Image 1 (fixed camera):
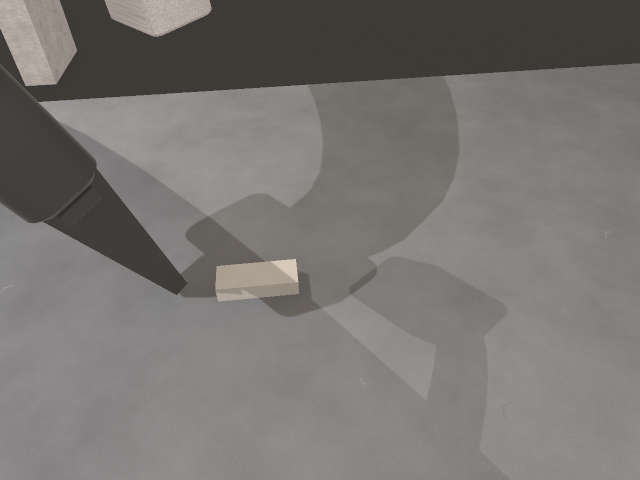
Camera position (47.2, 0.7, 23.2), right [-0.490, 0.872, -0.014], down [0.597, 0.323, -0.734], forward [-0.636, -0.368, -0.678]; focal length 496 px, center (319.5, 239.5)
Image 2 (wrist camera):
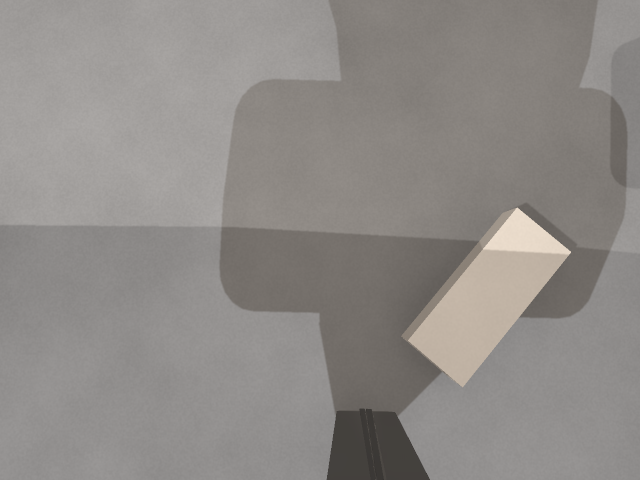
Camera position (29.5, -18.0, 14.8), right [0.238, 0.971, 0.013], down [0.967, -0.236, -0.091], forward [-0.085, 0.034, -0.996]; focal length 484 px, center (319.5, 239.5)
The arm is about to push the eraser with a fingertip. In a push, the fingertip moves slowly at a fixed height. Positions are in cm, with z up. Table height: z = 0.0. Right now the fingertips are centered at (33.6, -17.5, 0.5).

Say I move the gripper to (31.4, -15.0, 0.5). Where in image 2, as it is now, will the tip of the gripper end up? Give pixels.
(427, 325)

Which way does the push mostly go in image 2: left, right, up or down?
up

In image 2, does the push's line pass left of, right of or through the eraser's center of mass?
Left of it

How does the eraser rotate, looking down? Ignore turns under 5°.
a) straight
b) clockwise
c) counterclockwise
b
